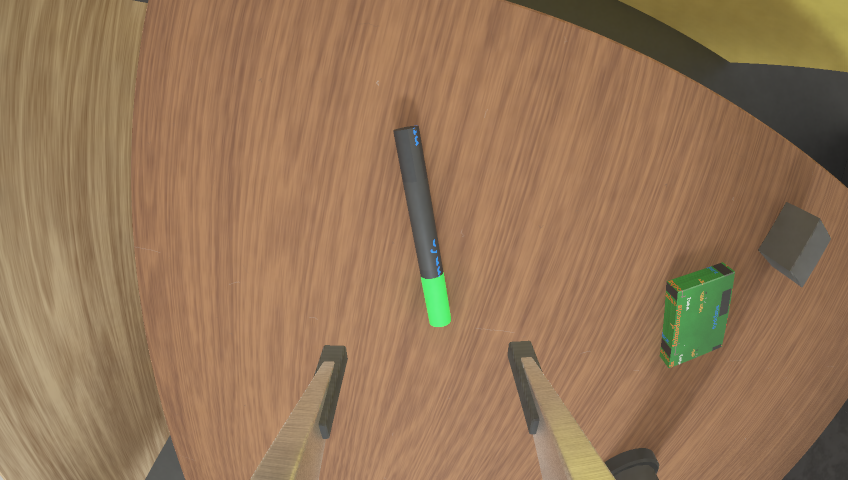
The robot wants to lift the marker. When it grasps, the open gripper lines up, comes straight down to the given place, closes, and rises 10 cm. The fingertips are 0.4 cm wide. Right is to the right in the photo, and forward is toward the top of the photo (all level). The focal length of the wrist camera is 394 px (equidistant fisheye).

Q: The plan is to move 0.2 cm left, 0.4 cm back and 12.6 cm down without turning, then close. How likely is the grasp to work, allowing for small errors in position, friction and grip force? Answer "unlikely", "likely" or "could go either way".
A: could go either way

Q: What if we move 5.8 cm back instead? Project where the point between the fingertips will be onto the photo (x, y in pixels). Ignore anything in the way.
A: (426, 446)

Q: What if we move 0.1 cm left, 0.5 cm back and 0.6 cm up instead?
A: (424, 371)

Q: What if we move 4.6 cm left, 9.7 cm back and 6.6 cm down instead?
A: (356, 402)

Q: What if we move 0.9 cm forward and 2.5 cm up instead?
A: (428, 378)
